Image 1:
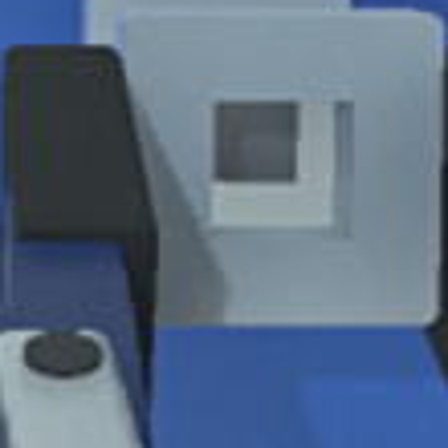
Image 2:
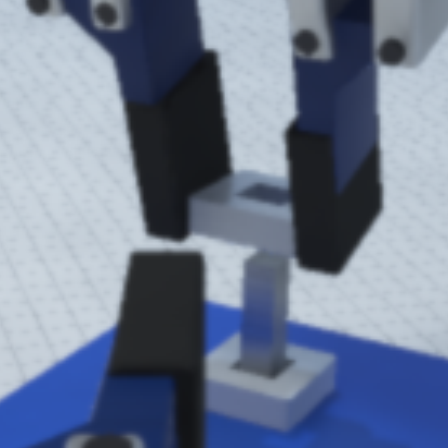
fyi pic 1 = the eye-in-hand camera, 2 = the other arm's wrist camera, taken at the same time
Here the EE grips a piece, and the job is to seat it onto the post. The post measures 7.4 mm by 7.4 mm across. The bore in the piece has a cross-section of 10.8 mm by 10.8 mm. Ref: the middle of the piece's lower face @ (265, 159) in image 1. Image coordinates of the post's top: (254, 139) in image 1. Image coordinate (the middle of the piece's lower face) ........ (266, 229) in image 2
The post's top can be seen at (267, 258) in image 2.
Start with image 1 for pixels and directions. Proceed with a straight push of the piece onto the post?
Yes. It's lined up and straight, so guide it straight on.
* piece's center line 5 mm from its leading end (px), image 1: (277, 166)
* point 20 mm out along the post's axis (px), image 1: (294, 173)
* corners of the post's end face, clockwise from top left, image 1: (211, 95), (299, 96), (296, 183), (208, 182)
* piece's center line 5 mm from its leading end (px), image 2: (268, 206)
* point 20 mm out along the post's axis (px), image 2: (271, 165)
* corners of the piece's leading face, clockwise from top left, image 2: (186, 233), (240, 202), (344, 225), (296, 259)
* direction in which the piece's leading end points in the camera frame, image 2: [-0.07, 0.93, 0.37]
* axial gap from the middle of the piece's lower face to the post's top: 0.7 cm
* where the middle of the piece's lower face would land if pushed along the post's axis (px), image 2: (265, 259)
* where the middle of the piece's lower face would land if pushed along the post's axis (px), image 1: (253, 149)
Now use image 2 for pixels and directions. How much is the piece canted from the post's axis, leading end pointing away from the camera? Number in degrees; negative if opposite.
-1
